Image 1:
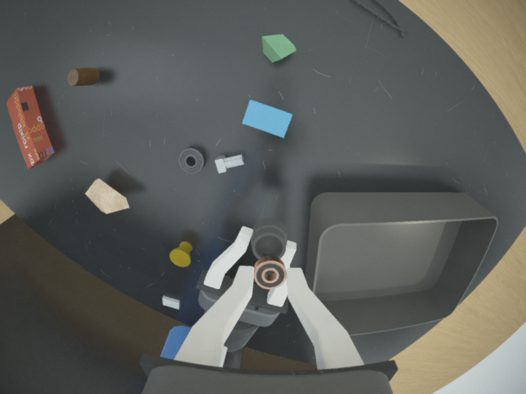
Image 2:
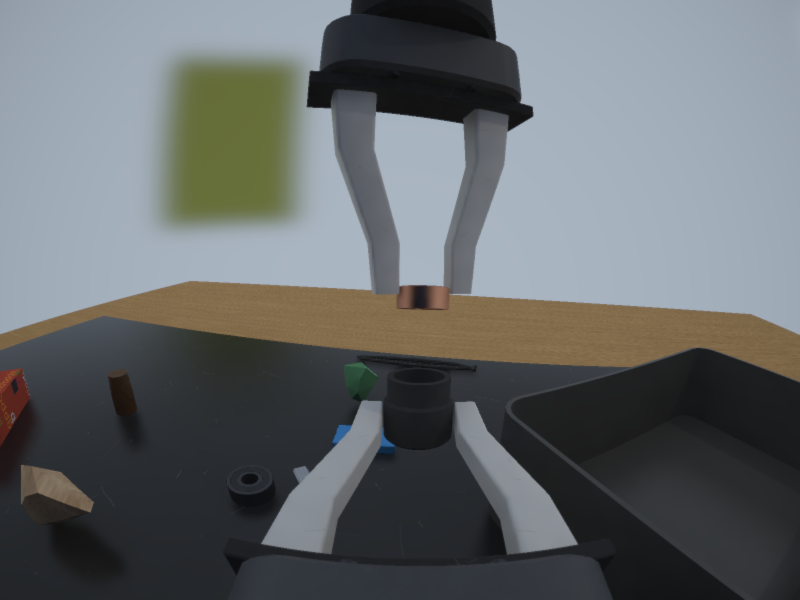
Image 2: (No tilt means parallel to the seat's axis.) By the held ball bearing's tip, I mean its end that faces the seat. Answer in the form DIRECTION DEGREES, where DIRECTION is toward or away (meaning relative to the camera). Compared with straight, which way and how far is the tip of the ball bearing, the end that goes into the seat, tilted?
toward 7.3
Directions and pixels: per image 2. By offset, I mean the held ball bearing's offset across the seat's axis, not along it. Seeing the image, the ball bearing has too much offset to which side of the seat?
The right
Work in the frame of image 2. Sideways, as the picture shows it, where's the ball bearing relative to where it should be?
Too far right
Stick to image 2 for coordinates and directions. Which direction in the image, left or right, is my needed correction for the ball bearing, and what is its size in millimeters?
Left, 1.0 mm
